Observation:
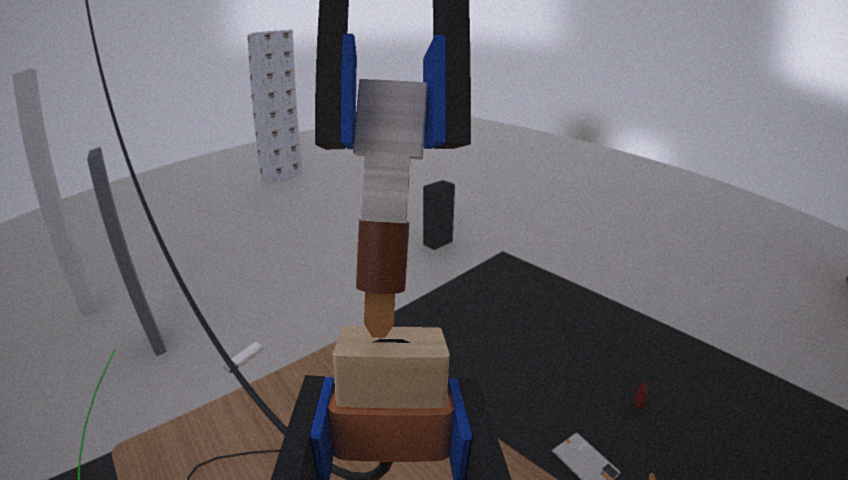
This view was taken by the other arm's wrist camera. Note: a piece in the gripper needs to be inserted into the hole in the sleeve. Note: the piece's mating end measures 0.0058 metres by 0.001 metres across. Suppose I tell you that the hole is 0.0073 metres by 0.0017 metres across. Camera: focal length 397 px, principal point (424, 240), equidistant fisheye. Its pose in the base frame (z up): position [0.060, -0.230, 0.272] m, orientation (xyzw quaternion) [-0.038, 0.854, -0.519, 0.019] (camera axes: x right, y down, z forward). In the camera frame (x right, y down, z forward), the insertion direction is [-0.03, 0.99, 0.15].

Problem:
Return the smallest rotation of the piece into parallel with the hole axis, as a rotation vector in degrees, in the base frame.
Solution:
[-2, 2, 1]
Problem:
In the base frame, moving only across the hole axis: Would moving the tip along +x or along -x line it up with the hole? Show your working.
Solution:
Move right ≈ 2.6 mm, along [-0.99, -0.16, -0.05]
Move to the far side ≈ 0.1 mm, along [0.17, -0.93, -0.32]
x: 2.6 × -0.99 + 0.1 × 0.17 = -2.6 mm
Answer: -x
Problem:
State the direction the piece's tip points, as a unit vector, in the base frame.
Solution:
[0.03, 0.36, -0.93]
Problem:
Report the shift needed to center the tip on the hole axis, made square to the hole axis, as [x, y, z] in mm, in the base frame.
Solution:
[-2.5, -0.5, -0.2]
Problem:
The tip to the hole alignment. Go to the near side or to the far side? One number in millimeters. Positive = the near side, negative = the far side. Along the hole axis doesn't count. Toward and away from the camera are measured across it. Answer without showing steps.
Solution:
-0.1
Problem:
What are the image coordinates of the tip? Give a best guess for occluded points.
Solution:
(378, 337)
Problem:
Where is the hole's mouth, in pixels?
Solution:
(391, 340)
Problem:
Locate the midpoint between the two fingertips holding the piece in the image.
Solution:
(391, 146)
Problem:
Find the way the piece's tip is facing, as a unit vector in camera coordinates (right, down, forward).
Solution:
[-0.07, 0.99, 0.11]
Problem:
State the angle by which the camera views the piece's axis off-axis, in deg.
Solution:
69°
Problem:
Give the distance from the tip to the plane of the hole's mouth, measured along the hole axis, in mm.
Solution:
0.7 mm
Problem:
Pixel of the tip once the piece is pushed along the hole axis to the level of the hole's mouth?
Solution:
(378, 340)
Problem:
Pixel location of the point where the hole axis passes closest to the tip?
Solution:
(391, 337)
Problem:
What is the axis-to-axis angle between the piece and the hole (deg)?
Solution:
3°
